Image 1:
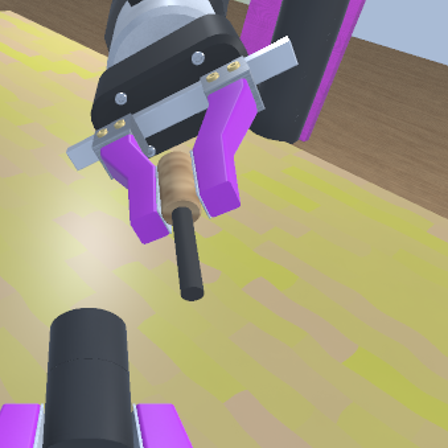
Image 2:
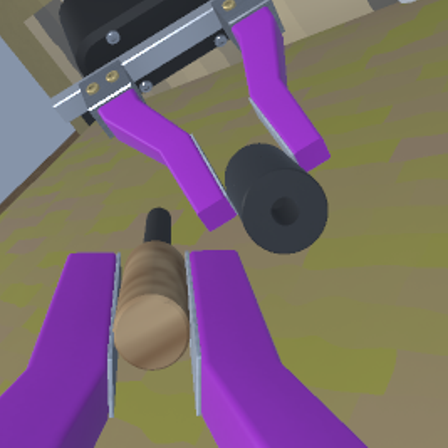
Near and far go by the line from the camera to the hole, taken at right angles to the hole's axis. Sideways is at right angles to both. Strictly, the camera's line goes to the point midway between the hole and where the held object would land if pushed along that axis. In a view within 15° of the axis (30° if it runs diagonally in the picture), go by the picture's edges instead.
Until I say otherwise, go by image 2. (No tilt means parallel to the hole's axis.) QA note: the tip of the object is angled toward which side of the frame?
Right

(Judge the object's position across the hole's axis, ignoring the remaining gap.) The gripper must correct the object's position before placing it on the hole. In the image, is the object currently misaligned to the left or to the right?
To the left

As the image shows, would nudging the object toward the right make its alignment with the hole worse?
No

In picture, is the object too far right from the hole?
No
